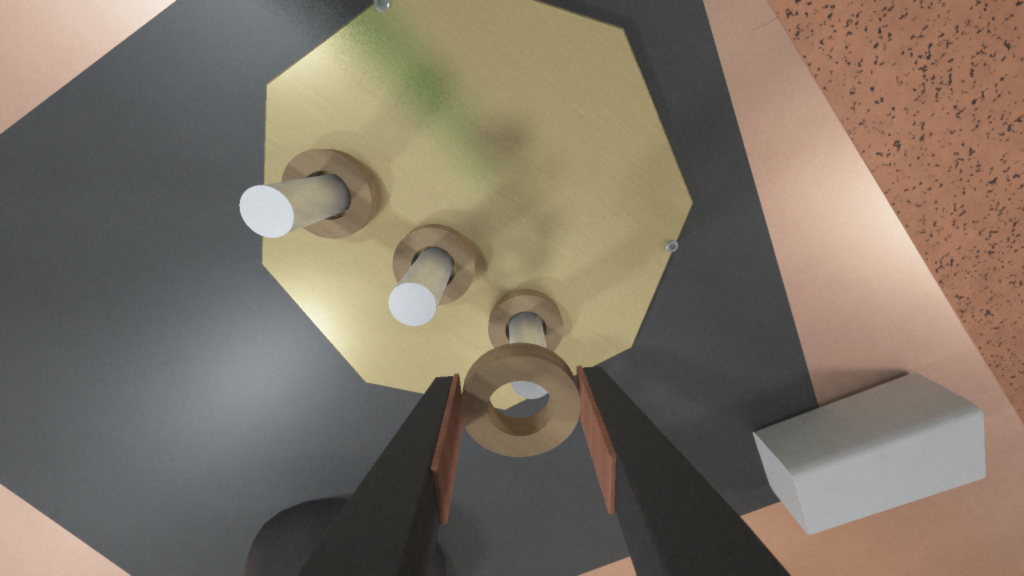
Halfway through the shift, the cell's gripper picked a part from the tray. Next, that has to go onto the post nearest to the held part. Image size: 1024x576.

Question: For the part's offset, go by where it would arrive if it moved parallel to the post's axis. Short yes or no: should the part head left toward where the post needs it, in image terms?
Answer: No
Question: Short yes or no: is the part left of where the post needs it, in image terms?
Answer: Yes
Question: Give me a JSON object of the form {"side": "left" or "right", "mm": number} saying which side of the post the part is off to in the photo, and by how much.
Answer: {"side": "left", "mm": 4}
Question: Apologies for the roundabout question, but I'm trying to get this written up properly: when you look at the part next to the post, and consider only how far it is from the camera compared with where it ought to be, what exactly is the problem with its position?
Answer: It's too close to the camera
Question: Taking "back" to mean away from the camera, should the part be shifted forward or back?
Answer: back
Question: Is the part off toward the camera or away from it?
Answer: toward
